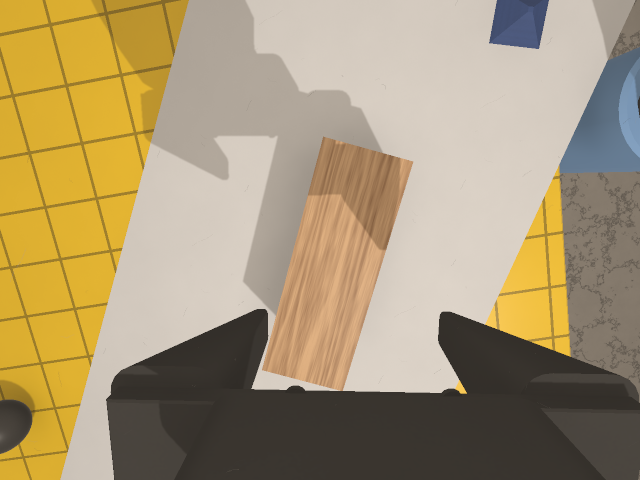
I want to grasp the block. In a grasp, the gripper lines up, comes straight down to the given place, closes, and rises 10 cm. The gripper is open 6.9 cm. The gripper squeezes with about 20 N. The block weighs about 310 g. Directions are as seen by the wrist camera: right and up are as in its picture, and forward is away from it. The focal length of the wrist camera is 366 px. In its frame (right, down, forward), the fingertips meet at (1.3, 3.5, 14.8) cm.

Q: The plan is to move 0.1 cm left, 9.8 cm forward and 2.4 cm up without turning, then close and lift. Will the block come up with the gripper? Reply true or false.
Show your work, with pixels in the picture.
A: Open fingertips: (287, 255) and (389, 256)
Their height above the table: 3.4 cm
Way in: clear.
The fingers overlap it by 4.4 cm from their tips.
Width at the pads: 5.4 cm
Once gripped, the pads press on it about 15° from head-on.
Weight: about 310 g
Center of mass: (332, 256), 0.2 cm horizontally from the middle of where it's gripped
The pads can hold that.
Answer: true

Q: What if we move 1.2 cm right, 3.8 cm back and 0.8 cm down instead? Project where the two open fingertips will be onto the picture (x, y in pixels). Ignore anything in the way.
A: (288, 382) and (519, 386)

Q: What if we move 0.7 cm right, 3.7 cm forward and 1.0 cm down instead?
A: (292, 328) and (428, 330)

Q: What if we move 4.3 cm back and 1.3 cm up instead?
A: (246, 314) and (487, 318)

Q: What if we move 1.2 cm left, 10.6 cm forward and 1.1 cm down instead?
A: (272, 305) and (371, 306)

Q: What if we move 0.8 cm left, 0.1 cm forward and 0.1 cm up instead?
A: (249, 322) and (418, 325)

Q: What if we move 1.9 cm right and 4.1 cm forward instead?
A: (314, 306) and (449, 308)

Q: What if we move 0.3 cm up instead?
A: (269, 318) and (439, 320)

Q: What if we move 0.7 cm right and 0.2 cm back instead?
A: (285, 326) and (458, 329)
